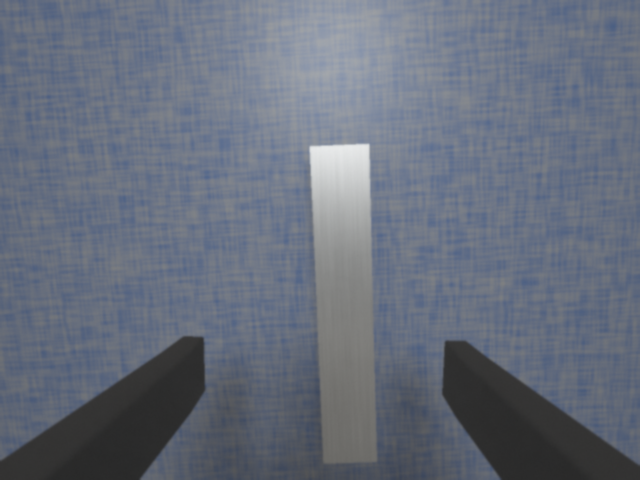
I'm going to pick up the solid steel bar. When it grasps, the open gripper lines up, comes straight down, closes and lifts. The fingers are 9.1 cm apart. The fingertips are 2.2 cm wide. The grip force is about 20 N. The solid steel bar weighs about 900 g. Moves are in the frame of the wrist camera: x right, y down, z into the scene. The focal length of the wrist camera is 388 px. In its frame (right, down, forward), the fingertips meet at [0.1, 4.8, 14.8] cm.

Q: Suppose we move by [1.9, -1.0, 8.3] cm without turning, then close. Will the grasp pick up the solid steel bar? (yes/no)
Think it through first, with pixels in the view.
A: Open fingertips: [278, 303] and [431, 305]
Their height above the table: 0.7 cm
Way in: clear.
The fingers overlap it by 1.2 cm from their tips.
Width at the pads: 3.1 cm
Once gripped, the pads press on it head-on.
Weight: about 900 g
Center of mass: [344, 306], 0.1 cm horizontally from the middle of where it's gripped
The pads can hold that.
Answer: yes

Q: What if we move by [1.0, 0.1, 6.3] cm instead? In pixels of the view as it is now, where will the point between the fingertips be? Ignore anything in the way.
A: [341, 330]
